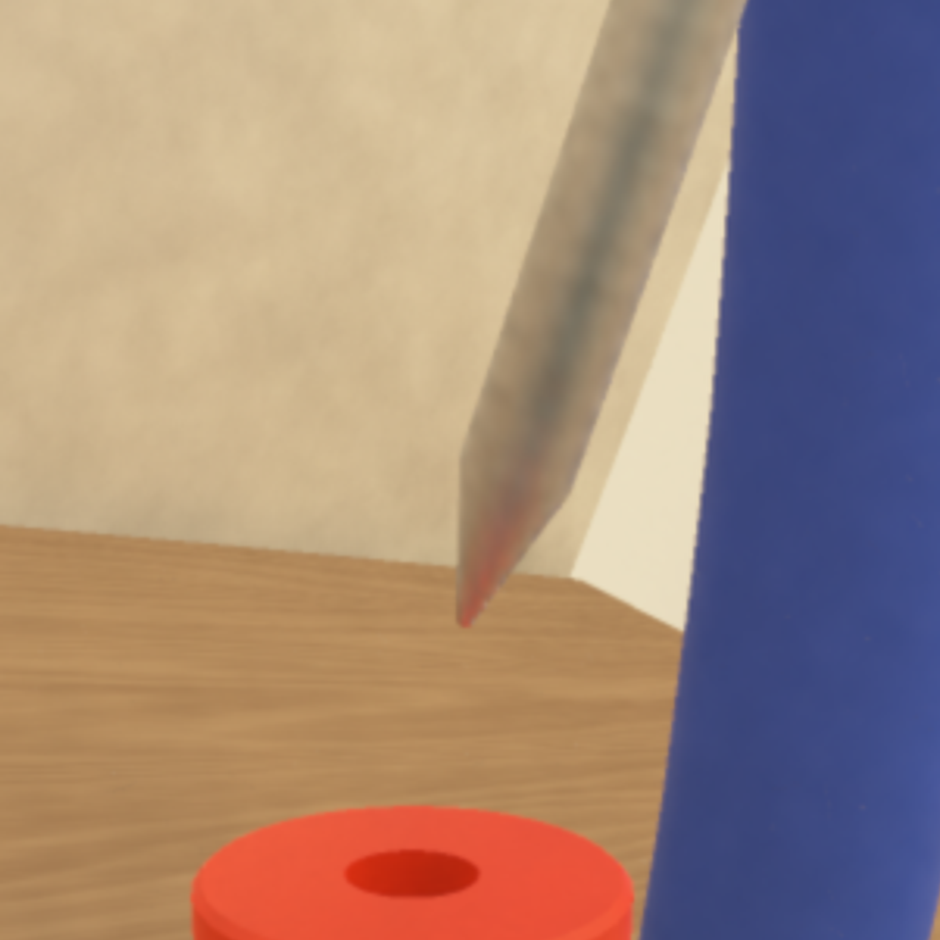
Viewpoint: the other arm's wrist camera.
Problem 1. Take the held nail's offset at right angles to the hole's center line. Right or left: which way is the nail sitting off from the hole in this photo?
right
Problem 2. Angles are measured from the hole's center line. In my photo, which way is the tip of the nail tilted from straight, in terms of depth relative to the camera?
Away from the camera
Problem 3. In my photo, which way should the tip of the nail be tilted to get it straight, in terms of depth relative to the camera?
Toward the camera
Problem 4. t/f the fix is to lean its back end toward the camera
false
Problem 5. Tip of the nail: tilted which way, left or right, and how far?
17° to the left
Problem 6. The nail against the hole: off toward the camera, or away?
away
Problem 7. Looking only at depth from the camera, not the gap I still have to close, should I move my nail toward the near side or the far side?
Toward the near side.
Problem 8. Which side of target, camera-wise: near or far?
Far.
